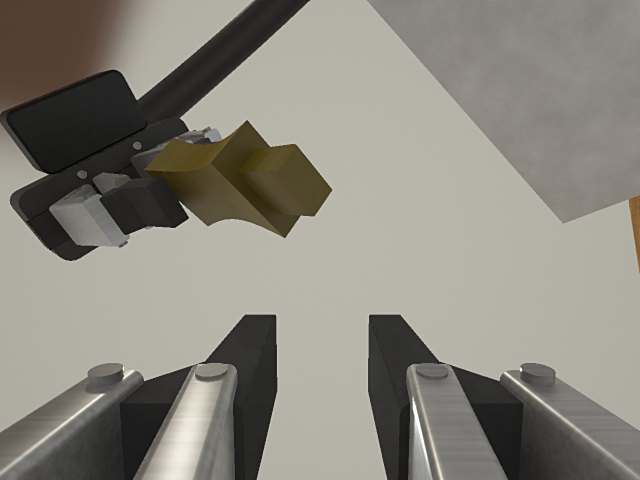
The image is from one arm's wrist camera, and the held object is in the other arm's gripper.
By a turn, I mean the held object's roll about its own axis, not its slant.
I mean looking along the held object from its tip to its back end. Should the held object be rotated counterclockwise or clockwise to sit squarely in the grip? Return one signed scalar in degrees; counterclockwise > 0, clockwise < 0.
-17
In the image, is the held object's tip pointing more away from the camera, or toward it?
toward
